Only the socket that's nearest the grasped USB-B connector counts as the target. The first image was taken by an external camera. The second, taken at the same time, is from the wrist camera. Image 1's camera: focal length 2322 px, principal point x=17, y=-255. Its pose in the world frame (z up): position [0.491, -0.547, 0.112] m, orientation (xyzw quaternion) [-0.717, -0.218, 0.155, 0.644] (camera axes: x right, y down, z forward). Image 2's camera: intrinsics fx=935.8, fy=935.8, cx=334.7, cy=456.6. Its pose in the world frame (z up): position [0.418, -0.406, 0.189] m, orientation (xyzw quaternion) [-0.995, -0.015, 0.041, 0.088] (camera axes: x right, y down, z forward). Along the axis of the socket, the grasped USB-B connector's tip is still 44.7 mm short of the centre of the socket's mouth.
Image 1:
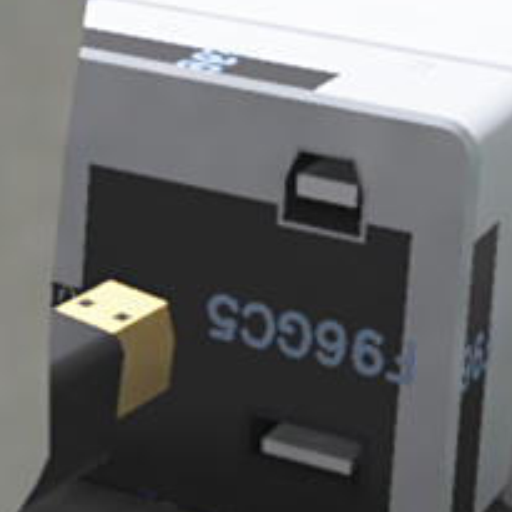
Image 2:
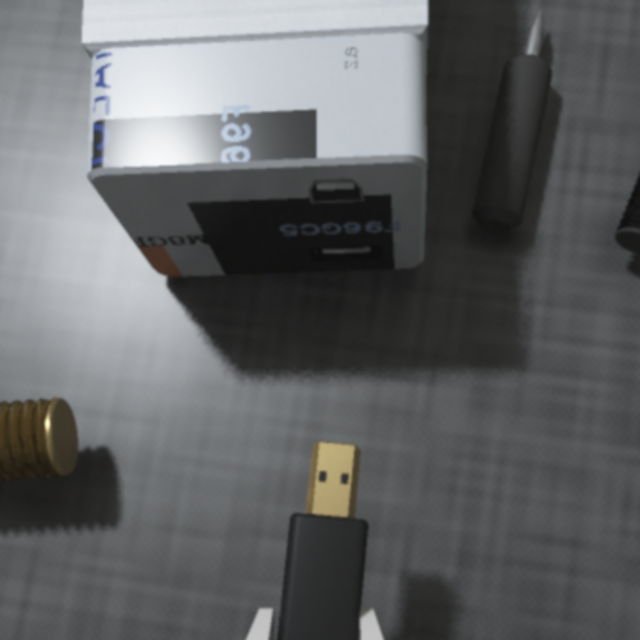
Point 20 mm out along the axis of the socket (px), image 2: x=336, y=301
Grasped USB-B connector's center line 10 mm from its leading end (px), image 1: x=70, y=366
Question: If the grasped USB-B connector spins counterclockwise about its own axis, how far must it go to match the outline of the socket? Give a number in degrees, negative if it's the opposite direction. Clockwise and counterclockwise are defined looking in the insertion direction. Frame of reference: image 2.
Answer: 5
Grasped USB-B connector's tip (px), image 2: x=337, y=446
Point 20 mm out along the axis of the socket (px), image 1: x=247, y=245
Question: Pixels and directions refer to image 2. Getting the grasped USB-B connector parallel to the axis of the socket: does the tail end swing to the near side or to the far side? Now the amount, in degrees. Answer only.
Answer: 1° to the near side
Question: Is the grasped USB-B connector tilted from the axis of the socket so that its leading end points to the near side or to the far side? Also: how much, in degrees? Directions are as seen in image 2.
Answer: 1° to the near side
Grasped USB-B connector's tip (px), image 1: x=134, y=331
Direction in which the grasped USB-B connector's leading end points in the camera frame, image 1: [0.56, -0.08, 0.82]
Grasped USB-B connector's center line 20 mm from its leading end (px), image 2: x=325, y=568
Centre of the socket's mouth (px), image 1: x=323, y=192
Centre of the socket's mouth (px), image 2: x=335, y=190
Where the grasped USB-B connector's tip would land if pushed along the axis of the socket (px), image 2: x=335, y=192
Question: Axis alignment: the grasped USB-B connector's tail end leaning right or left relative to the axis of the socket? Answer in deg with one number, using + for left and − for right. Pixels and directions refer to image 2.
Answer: 6
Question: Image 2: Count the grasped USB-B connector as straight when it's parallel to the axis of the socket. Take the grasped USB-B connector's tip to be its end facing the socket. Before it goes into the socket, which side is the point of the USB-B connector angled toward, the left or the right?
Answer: It's angled toward the right.
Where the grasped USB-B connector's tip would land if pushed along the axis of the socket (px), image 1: x=323, y=198
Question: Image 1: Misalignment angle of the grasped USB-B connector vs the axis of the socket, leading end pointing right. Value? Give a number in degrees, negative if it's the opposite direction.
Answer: 6
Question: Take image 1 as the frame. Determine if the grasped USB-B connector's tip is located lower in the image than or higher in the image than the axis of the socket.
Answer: Lower
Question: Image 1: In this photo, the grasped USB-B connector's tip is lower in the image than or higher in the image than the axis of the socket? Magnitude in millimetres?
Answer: 0.6 mm lower
